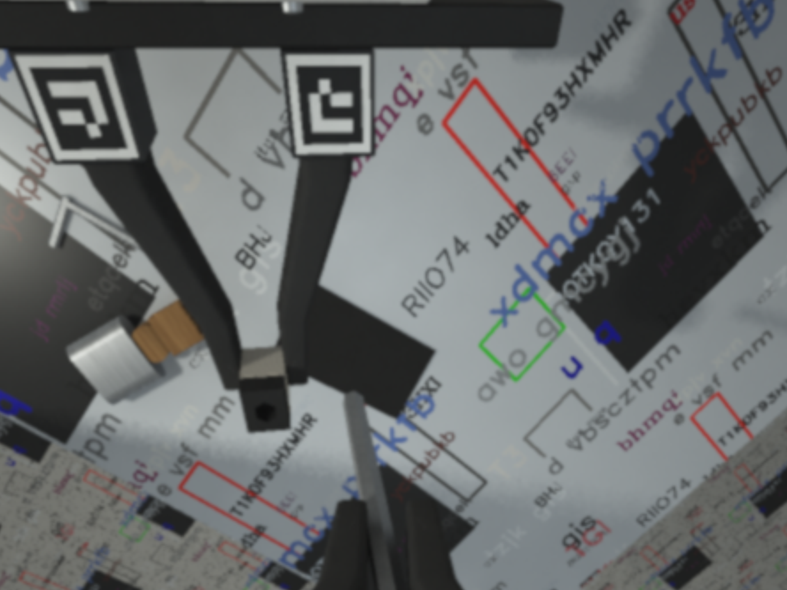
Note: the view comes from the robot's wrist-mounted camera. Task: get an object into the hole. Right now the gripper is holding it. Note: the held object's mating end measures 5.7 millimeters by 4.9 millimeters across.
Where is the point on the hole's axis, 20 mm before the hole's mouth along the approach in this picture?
[264, 458]
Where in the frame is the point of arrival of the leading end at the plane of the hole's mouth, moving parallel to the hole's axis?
[352, 398]
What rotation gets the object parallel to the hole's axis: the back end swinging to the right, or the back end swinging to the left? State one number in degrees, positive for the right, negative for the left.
0
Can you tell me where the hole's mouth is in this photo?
[265, 412]
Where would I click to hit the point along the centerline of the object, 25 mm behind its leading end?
[363, 456]
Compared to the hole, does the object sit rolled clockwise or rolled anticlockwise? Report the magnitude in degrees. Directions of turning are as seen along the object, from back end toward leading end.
10° clockwise
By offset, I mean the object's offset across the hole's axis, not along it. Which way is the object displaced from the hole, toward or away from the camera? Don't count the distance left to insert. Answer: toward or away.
toward
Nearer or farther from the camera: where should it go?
farther
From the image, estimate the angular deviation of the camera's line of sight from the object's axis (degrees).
31
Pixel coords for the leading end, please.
[352, 399]
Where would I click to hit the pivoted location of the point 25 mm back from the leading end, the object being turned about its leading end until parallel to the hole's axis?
[363, 456]
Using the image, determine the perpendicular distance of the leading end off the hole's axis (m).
0.0231
